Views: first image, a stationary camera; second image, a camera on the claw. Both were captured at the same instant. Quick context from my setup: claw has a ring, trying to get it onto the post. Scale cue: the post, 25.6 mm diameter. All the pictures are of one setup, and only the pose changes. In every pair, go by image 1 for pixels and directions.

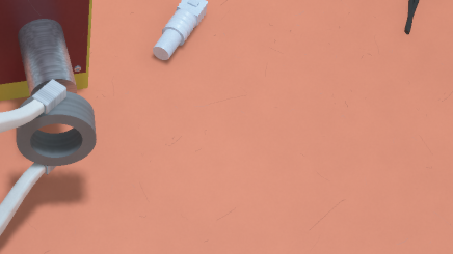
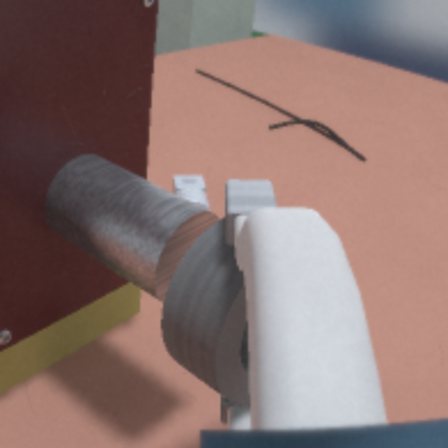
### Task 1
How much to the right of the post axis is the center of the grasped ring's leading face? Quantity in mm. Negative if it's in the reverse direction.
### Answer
-2.0
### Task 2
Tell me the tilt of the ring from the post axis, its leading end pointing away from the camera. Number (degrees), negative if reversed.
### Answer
7
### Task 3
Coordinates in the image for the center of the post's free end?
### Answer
(53, 93)
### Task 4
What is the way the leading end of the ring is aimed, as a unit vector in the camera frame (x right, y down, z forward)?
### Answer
[-0.02, -0.74, 0.67]

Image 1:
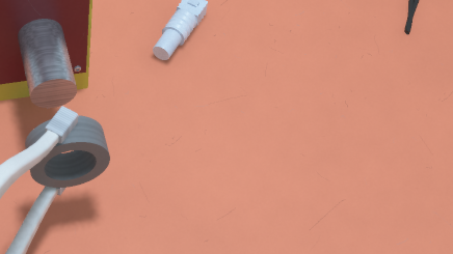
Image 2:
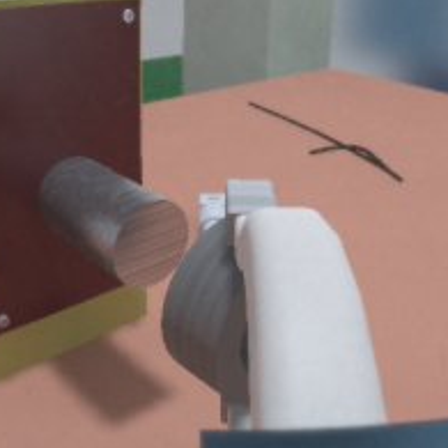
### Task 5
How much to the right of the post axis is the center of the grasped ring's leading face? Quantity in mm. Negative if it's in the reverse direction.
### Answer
0.0
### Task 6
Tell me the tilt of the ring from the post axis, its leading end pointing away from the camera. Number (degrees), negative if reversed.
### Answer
0
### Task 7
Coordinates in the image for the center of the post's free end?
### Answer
(53, 93)
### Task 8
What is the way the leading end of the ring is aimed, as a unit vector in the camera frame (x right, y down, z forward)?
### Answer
[-0.17, -0.79, 0.58]

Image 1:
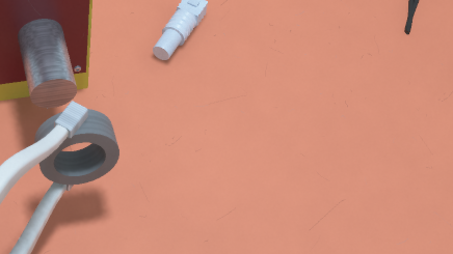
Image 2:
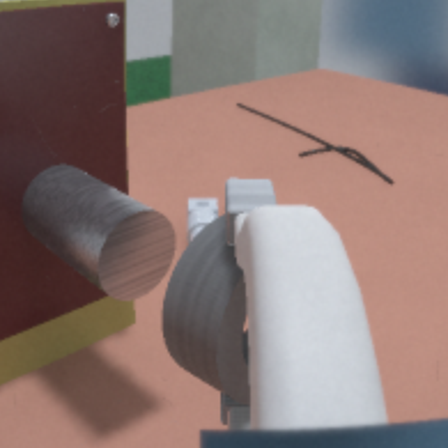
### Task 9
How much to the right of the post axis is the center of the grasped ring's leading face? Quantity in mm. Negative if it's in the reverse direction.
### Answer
5.3
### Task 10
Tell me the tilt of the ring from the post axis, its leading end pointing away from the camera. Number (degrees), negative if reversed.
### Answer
5
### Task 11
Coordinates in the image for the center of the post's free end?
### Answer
(53, 93)
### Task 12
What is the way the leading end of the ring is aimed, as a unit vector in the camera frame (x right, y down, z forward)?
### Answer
[-0.16, -0.74, 0.65]

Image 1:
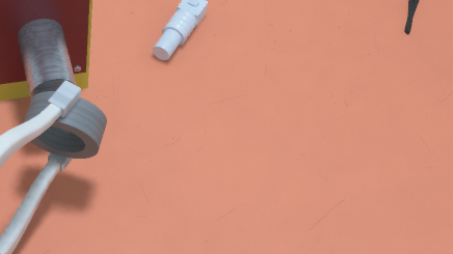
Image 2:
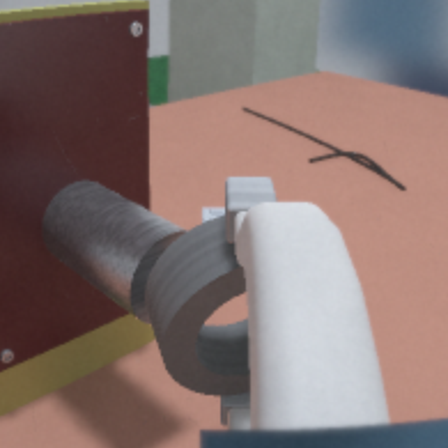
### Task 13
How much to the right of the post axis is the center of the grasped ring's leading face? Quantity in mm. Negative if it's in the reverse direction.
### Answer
5.7
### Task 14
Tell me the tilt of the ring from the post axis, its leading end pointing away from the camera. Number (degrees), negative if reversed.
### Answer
-6
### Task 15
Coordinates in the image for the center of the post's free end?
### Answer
(53, 93)
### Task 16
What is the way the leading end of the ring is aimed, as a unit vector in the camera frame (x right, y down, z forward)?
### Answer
[0.29, -0.86, 0.42]

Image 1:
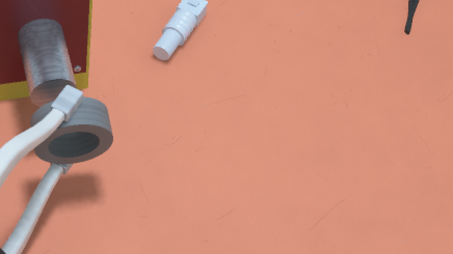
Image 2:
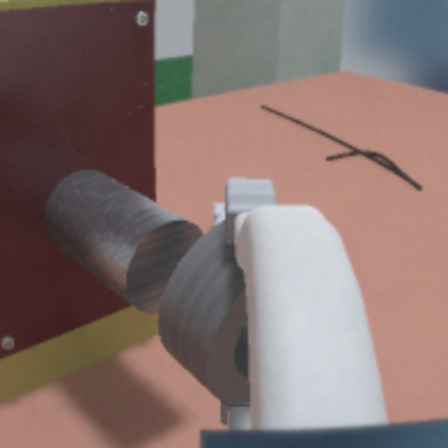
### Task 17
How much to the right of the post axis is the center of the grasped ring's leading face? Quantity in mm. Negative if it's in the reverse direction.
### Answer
5.1
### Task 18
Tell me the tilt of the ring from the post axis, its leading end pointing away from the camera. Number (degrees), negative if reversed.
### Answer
-5
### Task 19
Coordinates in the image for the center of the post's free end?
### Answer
(53, 93)
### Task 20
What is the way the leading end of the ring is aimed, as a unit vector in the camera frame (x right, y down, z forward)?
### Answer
[-0.13, -0.85, 0.51]
